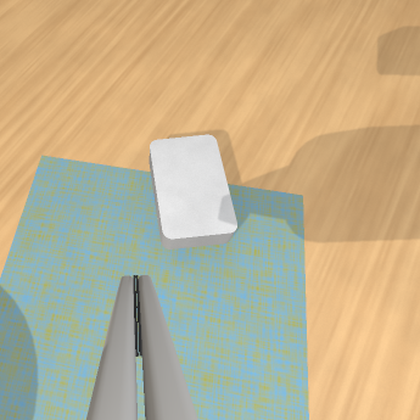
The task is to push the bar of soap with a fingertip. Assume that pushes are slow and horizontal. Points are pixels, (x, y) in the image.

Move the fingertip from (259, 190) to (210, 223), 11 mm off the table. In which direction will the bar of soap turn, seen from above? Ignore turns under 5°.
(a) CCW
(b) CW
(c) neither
b
